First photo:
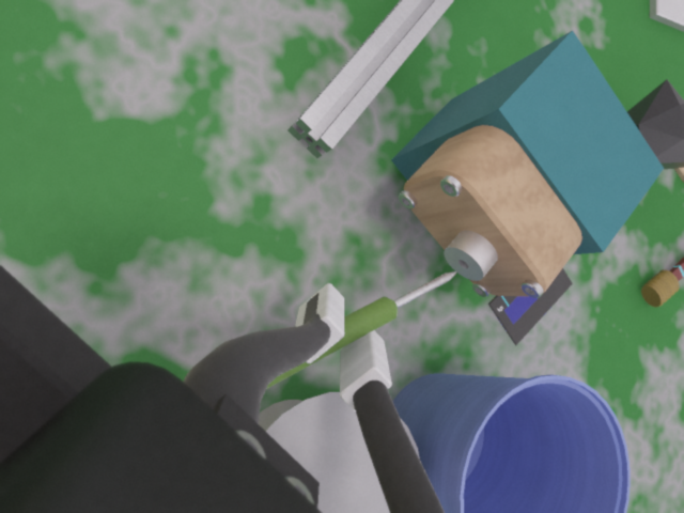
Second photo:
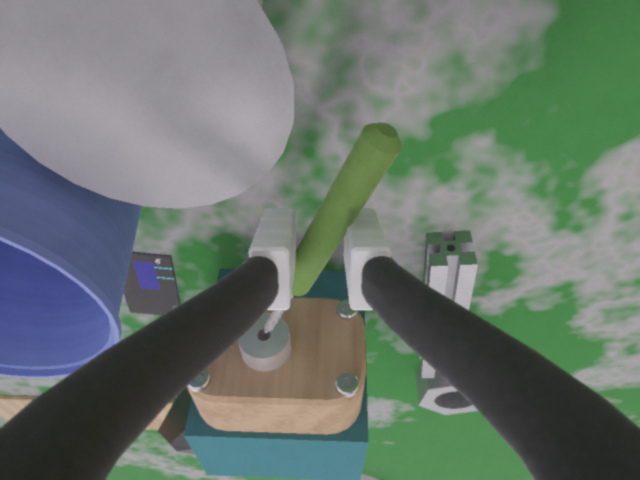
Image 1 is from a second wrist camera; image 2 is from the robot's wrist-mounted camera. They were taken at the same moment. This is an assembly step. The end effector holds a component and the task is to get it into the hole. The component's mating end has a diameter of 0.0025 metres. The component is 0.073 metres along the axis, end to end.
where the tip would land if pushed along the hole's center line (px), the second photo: (266, 341)
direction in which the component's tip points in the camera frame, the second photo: [-0.35, 0.59, 0.73]
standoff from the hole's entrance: 4.8 mm
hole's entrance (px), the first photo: (463, 264)
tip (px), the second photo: (265, 332)
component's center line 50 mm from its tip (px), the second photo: (334, 218)
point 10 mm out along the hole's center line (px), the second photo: (260, 315)
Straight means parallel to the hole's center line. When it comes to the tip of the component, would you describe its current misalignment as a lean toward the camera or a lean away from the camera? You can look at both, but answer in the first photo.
Away
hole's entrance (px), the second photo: (263, 334)
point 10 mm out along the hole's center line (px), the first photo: (444, 286)
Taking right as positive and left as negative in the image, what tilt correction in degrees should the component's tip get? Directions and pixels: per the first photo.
-18°
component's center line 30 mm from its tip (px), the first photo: (377, 314)
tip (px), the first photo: (456, 272)
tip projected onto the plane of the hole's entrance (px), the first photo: (465, 261)
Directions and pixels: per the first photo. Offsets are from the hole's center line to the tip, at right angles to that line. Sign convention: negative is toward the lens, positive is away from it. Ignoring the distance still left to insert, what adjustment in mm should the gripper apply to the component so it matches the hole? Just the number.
2.3
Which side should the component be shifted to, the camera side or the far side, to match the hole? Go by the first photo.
The far side, 2.3 mm.
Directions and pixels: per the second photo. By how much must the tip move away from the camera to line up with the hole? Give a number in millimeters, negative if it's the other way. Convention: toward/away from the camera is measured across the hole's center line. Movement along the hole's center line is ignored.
2.2
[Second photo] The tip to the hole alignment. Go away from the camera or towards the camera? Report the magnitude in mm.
away, 2.2 mm
